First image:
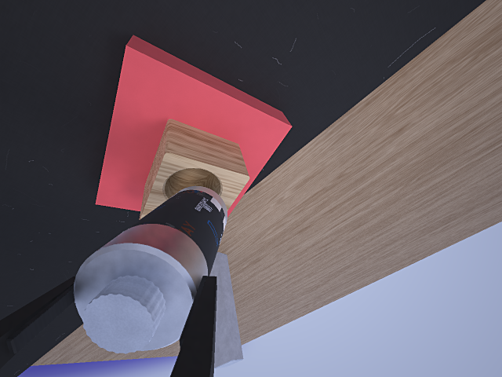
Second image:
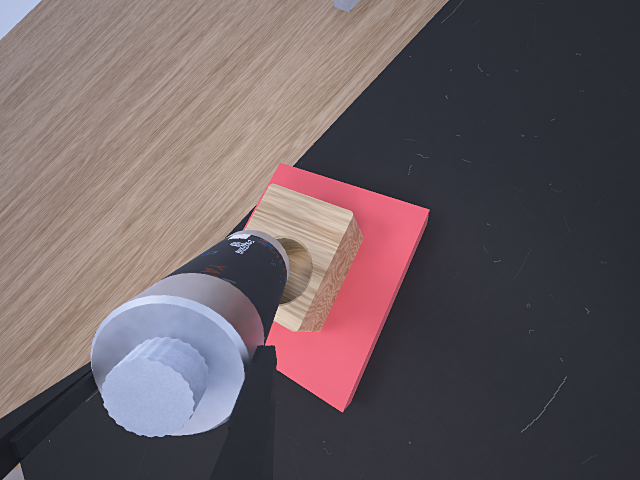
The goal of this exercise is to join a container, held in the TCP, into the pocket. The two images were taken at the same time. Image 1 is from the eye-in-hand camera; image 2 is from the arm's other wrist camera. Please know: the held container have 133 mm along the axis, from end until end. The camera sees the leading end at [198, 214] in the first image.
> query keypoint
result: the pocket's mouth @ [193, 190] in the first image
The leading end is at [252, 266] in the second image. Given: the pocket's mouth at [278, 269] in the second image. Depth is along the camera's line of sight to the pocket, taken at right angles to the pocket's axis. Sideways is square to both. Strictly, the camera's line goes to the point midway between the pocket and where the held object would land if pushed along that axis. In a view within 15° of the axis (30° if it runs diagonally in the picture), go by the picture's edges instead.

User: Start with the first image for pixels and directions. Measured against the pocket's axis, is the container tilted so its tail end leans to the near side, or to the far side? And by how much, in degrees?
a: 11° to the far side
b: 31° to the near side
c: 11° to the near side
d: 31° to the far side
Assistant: b

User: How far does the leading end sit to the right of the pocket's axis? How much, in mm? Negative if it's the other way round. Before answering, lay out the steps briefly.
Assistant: Leading end at [198, 214], pocket at [193, 190]
Gap along the axis ≈ 38.7 mm
Pushed straight in, it lands at [196, 187]
Its miss has a component of 3.2 px right
Scale that way ≈ 0.93 px/mm
Offset = 3.2 / 0.93 = 3.4 mm
Answer: 3.4

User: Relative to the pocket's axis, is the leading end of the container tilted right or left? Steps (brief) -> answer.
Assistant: Leading end at [198, 214]
50 mm back along its center line: [182, 235]
If it were straight, that would be at [201, 260]
The difference has a component of 17.1 px left
At about 1.3 px/mm, that's 17.1 / 1.3 = 13.2 mm
Its tail end leans asin(13.2 / 50) = 15° that way, so its leading end points right
Answer: right

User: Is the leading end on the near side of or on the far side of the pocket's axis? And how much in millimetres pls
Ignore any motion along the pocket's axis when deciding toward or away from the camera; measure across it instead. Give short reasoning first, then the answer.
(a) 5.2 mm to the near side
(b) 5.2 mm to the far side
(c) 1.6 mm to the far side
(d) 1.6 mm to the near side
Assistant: The first image: leading end at [198, 214], pocket at [193, 190]
The second image: leading end at [252, 266], pocket at [278, 269]
Let g be the gap along the axis, d the offset away from the first image's camera, and s the offset to the right in the first image
s ≈ 3.5 mm
In the first image it looks 23.3 mm out along the axis: 0.7 g + 0.71 d - 0.01 s = 23.3
In the second image it looks 6.2 mm across the axis (down is positive): -0.92 d + 0.4 s = 6.2
Solving: g = 38.6 mm, d = -5.2 mm
Answer: a

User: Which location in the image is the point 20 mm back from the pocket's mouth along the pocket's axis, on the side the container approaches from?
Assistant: [194, 203]

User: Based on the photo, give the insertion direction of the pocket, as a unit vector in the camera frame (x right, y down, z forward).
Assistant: [-0.23, -0.69, 0.69]

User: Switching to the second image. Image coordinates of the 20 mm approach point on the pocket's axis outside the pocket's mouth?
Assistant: [268, 264]

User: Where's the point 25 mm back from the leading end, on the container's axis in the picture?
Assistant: [243, 277]

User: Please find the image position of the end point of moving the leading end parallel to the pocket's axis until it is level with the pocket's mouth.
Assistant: [274, 275]
